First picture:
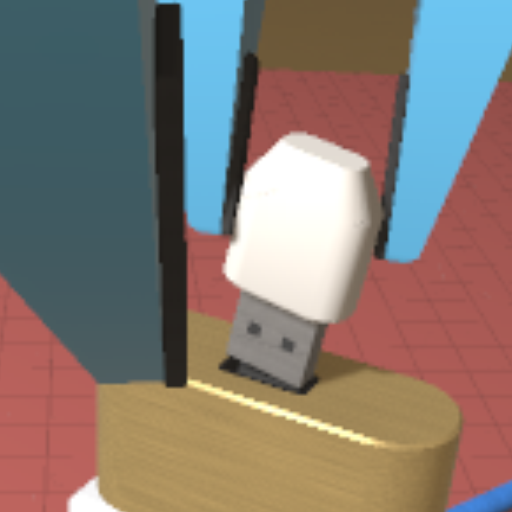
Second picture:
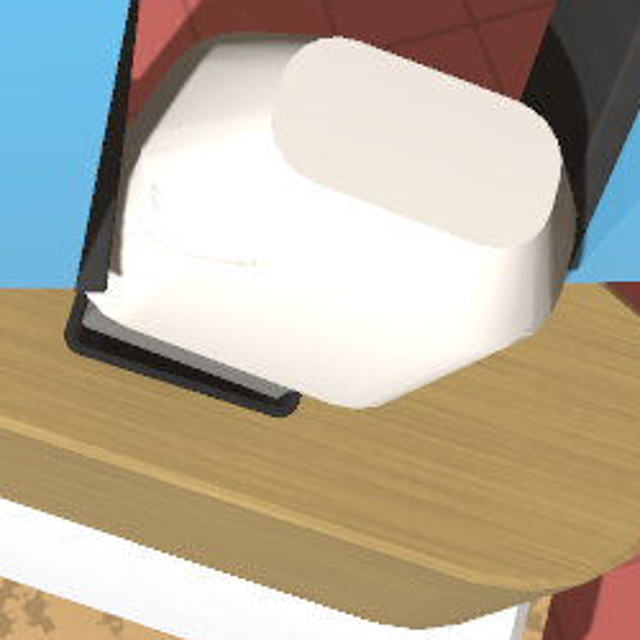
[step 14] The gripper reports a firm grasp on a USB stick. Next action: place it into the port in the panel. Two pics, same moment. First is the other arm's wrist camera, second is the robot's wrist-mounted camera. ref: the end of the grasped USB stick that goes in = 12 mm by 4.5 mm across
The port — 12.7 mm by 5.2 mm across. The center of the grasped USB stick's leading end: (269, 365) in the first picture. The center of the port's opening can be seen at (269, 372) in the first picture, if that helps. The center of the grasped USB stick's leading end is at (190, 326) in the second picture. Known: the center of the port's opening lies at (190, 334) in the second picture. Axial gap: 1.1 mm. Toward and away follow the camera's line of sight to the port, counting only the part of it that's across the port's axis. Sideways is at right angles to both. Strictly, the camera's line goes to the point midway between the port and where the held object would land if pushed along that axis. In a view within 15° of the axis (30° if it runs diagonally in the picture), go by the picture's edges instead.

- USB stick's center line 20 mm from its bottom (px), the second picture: (306, 232)
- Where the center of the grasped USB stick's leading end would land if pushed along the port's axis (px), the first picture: (268, 372)
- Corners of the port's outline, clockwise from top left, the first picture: (220, 367), (237, 353), (317, 378), (302, 393)
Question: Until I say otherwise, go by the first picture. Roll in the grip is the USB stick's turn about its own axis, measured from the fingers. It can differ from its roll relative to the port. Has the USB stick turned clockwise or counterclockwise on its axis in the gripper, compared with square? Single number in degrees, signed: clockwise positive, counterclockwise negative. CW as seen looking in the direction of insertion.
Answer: 20
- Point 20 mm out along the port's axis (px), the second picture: (238, 227)
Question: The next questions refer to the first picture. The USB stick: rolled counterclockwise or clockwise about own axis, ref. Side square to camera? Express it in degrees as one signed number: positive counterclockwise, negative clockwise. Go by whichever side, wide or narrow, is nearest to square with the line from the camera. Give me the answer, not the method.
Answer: -20
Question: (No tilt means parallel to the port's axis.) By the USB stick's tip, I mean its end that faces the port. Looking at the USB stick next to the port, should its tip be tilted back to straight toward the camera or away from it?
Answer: Its tip should be tilted back toward the camera.
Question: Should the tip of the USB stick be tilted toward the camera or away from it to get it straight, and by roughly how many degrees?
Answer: Toward the camera, 3°
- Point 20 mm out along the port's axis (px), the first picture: (280, 241)
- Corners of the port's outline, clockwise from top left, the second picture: (97, 260), (310, 326), (286, 410), (71, 342)
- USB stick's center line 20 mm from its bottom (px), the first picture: (302, 239)
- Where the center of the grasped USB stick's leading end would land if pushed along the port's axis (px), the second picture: (188, 331)
